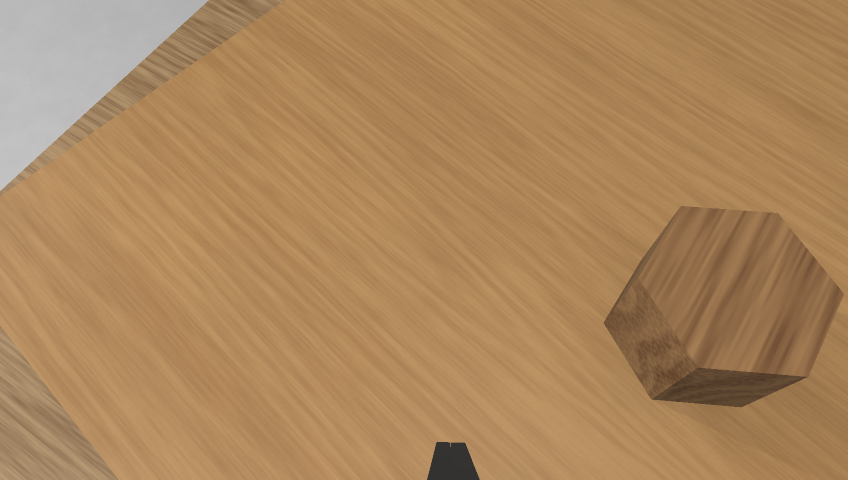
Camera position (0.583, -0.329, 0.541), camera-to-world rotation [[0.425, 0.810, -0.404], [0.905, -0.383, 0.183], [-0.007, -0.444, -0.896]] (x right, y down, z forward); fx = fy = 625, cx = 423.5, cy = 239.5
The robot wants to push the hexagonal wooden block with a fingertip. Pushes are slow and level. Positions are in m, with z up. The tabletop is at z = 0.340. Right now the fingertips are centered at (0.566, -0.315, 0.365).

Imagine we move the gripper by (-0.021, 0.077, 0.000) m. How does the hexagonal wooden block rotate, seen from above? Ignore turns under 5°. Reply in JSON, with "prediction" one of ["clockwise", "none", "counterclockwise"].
{"prediction": "clockwise"}

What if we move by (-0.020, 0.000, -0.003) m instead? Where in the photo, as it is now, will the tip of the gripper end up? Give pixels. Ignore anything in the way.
(418, 393)
